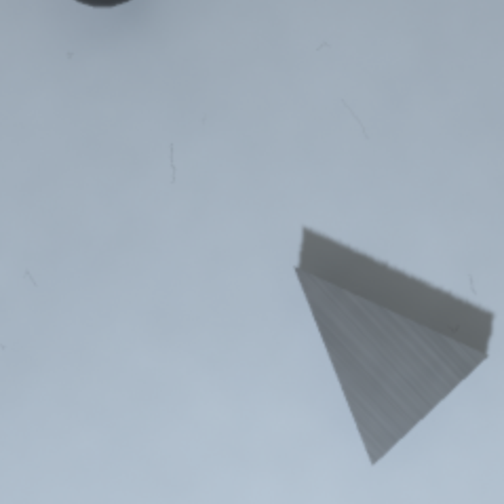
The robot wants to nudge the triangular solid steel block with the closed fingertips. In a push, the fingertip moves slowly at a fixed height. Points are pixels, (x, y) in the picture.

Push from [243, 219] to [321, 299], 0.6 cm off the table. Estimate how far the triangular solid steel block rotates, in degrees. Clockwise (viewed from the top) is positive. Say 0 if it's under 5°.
0
